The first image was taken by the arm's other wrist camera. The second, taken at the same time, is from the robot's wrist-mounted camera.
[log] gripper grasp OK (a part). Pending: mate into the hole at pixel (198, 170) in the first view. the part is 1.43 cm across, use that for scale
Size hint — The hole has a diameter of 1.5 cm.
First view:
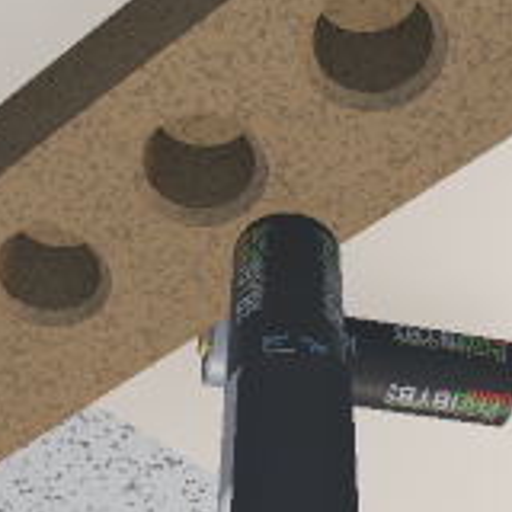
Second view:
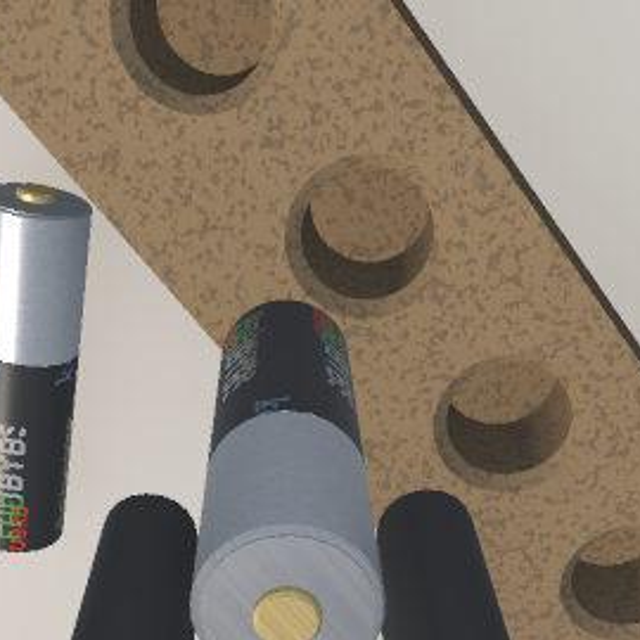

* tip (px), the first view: [286, 257]
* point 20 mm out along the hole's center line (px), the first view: [192, 266]
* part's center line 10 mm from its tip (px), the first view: [286, 300]
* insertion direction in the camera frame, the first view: [-0.01, -0.72, 0.69]
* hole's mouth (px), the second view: [366, 239]
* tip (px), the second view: [284, 360]
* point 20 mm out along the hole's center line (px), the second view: [360, 297]
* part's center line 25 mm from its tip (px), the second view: [285, 459]
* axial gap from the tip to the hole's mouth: 7.5 mm
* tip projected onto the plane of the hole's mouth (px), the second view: [290, 337]
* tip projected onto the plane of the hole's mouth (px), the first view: [286, 222]

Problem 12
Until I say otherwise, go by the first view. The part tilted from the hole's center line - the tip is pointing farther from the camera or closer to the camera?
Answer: farther

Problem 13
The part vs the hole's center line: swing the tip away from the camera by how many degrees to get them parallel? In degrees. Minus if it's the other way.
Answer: -6

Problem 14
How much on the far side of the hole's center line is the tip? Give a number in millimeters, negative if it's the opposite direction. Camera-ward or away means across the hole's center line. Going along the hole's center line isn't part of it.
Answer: 8.1

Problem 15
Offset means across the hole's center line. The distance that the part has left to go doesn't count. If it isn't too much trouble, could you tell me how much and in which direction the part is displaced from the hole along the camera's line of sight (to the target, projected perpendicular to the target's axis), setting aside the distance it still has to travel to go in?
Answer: 8.1 mm away from the camera

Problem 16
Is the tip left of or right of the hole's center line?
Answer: right

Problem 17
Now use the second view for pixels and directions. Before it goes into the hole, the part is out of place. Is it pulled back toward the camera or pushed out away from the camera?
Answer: Pushed out

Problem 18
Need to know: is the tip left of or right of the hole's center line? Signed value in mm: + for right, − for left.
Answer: -6.6

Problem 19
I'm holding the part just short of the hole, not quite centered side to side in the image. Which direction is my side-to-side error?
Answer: Leftward.
